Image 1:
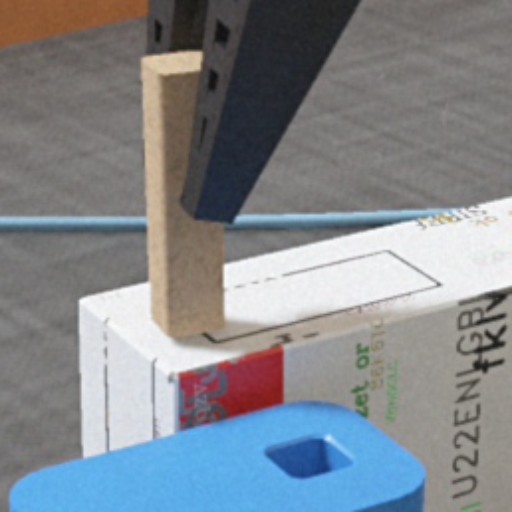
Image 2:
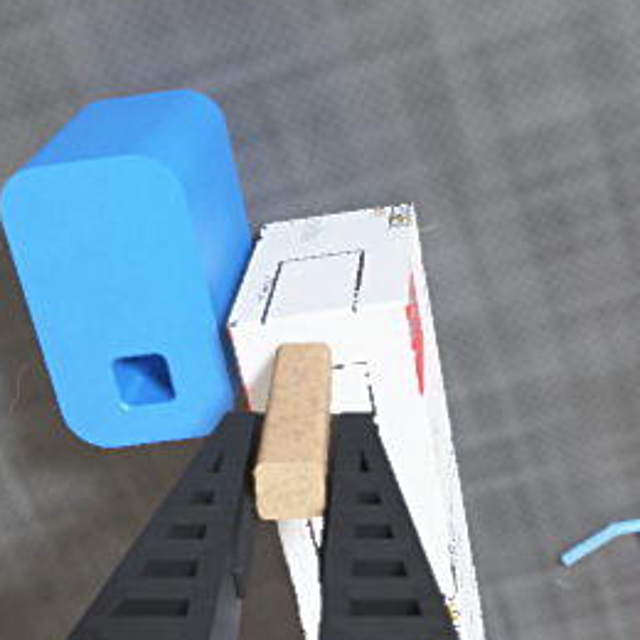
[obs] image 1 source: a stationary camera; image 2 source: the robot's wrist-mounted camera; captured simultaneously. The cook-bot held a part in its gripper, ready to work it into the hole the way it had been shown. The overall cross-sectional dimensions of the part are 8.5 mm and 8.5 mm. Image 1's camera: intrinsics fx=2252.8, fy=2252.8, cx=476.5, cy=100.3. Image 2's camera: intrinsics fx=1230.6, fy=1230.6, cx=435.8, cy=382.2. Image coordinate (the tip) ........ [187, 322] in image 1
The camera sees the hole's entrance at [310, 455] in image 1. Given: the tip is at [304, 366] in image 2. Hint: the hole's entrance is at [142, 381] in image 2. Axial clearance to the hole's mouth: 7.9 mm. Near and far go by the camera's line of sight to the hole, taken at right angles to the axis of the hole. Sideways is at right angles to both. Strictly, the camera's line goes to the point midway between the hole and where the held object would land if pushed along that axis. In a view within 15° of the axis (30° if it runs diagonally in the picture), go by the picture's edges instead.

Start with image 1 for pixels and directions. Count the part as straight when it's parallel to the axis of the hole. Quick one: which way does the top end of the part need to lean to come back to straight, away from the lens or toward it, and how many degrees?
Toward the lens, 2°
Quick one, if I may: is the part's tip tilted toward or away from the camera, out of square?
Toward
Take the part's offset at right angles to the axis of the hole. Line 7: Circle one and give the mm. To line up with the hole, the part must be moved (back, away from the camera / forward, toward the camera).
Forward, toward the camera, 23 mm
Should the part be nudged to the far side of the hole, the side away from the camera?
No
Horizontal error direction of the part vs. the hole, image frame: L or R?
L
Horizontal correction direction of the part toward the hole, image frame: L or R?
R
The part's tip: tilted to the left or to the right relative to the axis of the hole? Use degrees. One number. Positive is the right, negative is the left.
1
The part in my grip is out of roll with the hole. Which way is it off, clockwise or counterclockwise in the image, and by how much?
Clockwise, by 8°.
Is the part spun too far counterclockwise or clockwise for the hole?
Clockwise
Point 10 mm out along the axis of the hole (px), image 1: [310, 385]
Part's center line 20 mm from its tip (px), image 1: [183, 182]
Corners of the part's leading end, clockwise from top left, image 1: [147, 315], [207, 305], [228, 328], [168, 338]
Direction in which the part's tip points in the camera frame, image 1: [-0.01, 0.95, 0.30]
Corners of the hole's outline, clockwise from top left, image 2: [109, 360], [163, 353], [176, 402], [123, 409]
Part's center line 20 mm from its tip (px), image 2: [297, 429]
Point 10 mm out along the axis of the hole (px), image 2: [129, 410]
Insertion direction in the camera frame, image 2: [0.00, -0.45, 0.89]
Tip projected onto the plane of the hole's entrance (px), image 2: [309, 344]
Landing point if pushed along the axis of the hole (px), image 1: [188, 374]
